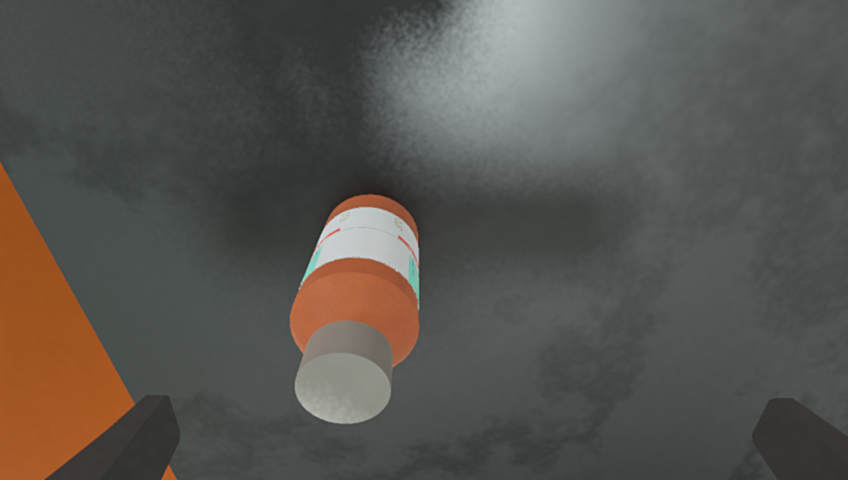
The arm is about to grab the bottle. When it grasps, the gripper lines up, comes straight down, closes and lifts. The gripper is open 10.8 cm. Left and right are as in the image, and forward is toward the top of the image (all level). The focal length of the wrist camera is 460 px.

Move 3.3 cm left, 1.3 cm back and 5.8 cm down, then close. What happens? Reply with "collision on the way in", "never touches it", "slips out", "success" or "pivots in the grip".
slips out

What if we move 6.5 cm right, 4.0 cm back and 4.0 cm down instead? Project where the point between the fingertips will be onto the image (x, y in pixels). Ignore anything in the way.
[667, 403]

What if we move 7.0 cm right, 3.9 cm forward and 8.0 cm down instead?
[682, 109]

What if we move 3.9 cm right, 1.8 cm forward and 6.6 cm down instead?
[581, 193]

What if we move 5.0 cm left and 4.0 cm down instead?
[264, 294]

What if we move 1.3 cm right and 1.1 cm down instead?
[530, 372]

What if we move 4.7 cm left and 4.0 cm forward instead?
[160, 222]

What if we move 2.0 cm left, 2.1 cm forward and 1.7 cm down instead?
[365, 271]

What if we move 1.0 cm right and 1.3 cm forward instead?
[531, 361]
